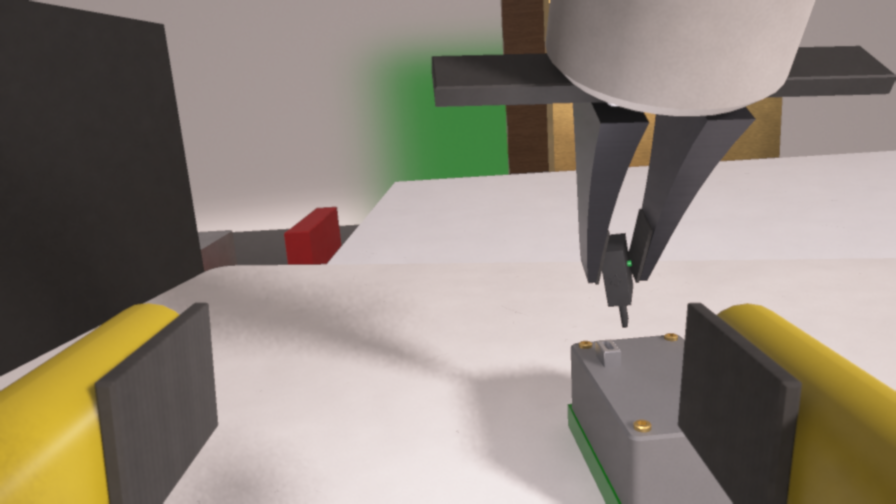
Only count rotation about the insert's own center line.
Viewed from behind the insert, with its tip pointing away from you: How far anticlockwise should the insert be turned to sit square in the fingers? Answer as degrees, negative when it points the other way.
21
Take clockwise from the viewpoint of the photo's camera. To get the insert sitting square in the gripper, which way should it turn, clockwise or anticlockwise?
anticlockwise
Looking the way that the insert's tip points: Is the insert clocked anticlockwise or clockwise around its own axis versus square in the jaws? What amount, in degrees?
clockwise, 21°
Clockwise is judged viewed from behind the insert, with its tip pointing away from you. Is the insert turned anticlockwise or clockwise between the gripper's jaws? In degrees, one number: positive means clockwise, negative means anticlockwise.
21
